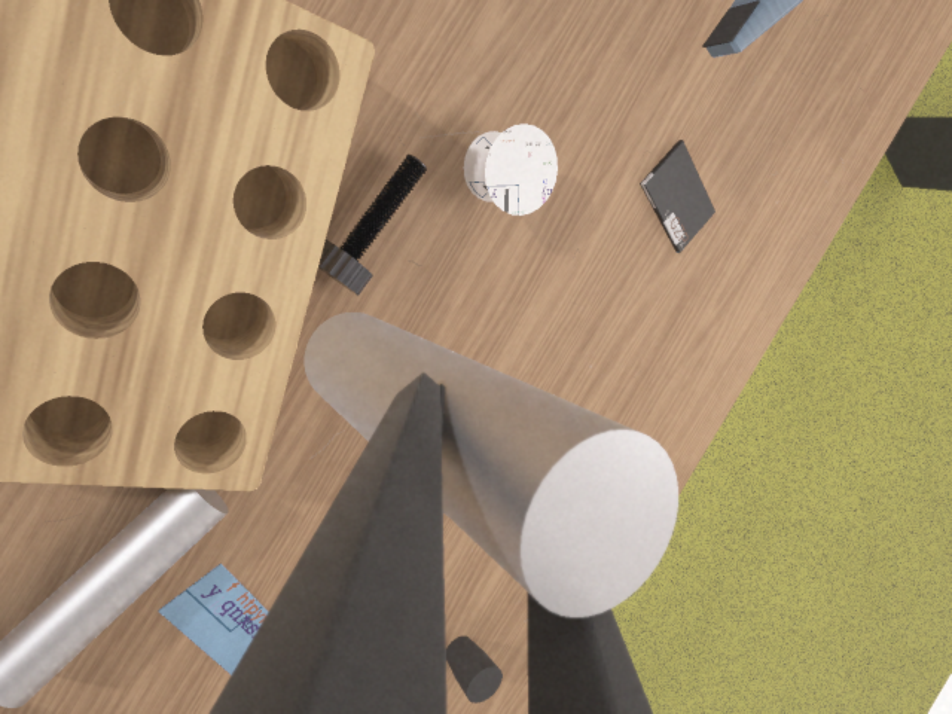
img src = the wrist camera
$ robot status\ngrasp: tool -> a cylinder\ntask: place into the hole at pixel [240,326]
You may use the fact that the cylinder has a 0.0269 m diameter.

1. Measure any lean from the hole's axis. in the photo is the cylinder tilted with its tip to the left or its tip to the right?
right
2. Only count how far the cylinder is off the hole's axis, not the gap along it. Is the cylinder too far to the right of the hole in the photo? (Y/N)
Y
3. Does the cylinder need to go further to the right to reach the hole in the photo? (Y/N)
N
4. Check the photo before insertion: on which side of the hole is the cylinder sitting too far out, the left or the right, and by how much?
The right, 14.1 mm
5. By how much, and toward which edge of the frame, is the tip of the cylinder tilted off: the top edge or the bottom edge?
7° toward the bottom edge
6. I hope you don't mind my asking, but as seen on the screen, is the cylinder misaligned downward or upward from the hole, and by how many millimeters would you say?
Upward, 11.7 mm
